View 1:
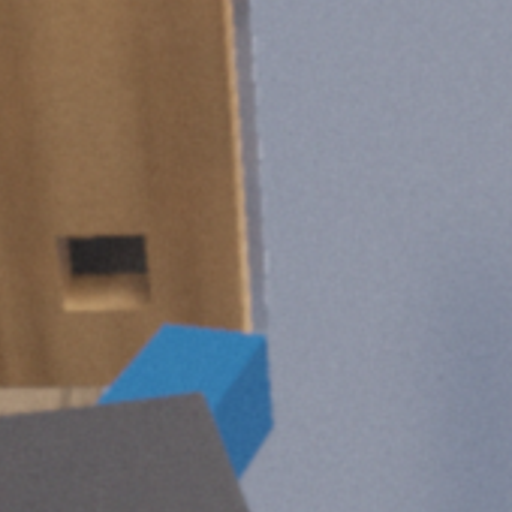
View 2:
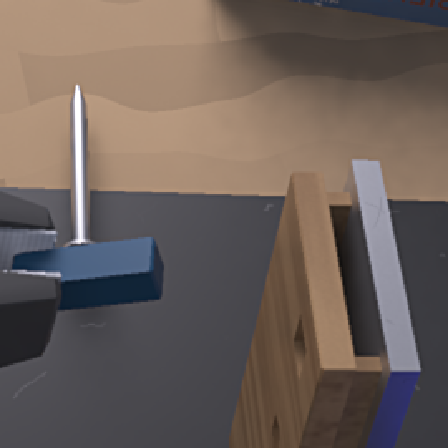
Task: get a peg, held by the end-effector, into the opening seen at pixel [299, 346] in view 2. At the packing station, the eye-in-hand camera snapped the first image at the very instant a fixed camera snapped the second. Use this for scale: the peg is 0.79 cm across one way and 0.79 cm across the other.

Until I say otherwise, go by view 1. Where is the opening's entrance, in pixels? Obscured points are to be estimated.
(103, 273)

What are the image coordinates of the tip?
(221, 372)

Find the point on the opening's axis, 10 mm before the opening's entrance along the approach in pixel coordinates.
(92, 336)

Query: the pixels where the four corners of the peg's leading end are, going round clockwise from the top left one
(174, 327), (263, 336), (269, 417), (182, 406)

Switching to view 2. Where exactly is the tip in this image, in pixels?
(158, 268)

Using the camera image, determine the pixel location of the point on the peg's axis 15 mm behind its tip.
(75, 277)

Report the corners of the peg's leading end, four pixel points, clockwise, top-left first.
(155, 240), (164, 265), (162, 295), (152, 270)

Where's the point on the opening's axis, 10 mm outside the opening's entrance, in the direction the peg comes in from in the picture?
(244, 346)

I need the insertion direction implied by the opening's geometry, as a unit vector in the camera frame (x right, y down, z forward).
[0.99, 0.02, 0.14]

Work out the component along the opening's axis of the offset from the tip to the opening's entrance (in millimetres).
26 mm

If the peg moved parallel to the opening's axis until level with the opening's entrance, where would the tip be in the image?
(304, 269)

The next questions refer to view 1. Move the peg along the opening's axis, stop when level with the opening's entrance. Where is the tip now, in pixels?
(228, 193)

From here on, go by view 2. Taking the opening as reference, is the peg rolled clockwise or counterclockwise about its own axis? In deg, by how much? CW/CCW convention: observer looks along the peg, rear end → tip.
Counterclockwise, 3°

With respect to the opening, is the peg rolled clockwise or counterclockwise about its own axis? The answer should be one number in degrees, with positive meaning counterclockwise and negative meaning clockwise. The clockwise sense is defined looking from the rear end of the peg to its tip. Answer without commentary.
3

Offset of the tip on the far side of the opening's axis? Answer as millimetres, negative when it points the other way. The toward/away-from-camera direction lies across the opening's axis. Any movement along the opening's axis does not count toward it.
-5

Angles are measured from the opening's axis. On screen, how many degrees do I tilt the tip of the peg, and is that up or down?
6°, down

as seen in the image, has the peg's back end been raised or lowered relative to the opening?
it's been lowered.

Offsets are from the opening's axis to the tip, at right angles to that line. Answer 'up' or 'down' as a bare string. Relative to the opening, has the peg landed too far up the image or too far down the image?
up

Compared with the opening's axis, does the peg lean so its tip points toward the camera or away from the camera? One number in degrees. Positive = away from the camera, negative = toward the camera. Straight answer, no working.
-20

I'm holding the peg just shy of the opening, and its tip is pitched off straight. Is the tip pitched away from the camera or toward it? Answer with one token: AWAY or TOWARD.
TOWARD
